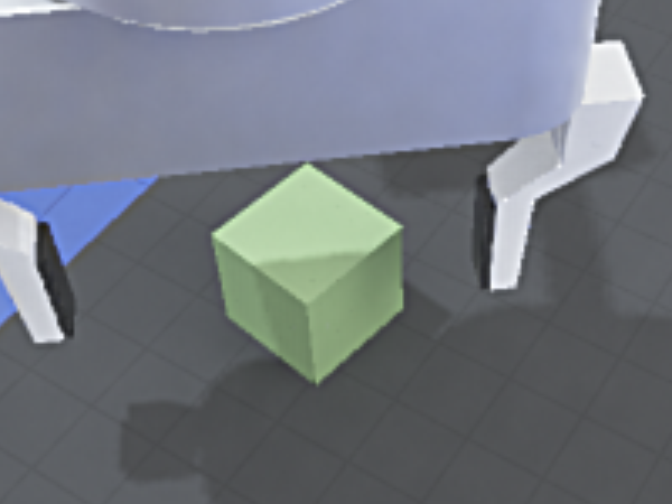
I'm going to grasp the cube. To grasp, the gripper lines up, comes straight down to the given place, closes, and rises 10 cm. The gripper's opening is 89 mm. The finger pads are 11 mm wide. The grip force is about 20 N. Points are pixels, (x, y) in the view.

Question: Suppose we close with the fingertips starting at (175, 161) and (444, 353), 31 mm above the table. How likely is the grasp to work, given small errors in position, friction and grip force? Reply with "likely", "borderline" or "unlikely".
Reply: borderline
